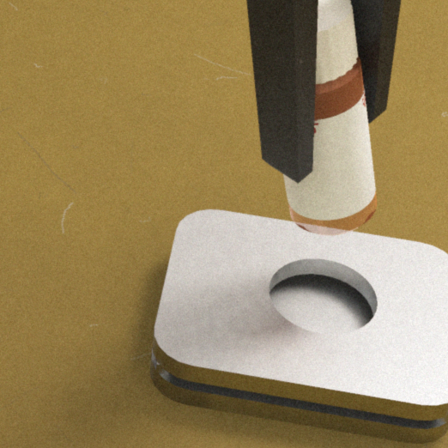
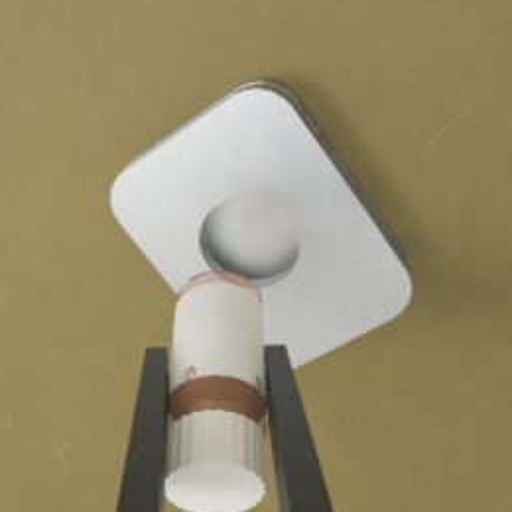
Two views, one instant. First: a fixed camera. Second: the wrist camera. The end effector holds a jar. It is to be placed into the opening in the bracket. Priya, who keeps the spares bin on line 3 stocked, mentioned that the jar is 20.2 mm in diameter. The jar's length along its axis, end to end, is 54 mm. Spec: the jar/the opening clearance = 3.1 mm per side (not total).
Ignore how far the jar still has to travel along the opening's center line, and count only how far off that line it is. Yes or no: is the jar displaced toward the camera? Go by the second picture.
No
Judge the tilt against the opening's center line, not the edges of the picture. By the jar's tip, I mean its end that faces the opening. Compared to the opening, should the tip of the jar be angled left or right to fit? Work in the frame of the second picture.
Right.
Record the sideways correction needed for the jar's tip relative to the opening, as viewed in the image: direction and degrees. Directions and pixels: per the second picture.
Right, 13°
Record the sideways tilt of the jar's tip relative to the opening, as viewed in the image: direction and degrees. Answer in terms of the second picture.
Left, 13°
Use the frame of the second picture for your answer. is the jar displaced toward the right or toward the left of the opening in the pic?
toward the left
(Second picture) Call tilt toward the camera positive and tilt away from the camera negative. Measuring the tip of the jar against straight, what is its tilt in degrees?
+9°
